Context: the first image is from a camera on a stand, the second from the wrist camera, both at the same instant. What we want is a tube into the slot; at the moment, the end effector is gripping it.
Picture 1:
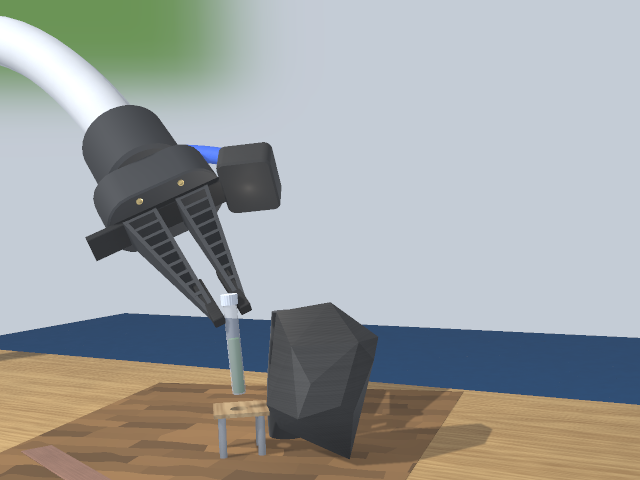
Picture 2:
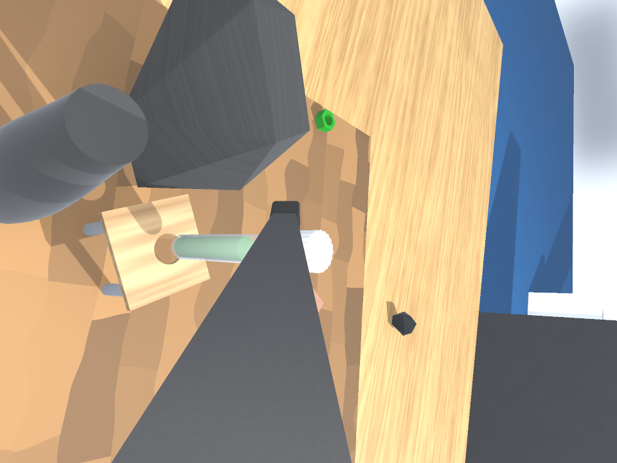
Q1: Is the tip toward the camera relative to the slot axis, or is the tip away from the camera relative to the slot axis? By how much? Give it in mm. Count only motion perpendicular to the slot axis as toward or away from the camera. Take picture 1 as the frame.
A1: away, 0.5 mm
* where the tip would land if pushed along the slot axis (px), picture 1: [239, 408]
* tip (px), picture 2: [181, 246]
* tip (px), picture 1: [239, 393]
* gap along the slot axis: 10.2 mm
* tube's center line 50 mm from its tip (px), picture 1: [231, 320]
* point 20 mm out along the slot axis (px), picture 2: [197, 246]
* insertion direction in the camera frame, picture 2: [-0.74, 0.07, 0.67]
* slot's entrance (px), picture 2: [169, 248]
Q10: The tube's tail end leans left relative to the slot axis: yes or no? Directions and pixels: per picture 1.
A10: yes
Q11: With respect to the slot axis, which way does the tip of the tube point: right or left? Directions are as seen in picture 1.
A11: right
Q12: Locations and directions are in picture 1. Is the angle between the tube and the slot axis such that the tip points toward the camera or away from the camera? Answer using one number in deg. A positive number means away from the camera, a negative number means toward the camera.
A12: 0
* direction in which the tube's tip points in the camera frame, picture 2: [-0.75, 0.01, 0.66]
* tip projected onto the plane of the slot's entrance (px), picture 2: [167, 247]
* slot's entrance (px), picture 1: [239, 408]
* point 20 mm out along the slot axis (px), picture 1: [238, 379]
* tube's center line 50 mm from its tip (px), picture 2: [273, 249]
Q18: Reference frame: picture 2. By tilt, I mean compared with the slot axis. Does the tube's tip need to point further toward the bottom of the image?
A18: Yes
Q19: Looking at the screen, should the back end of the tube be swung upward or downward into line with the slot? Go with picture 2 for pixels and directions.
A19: upward
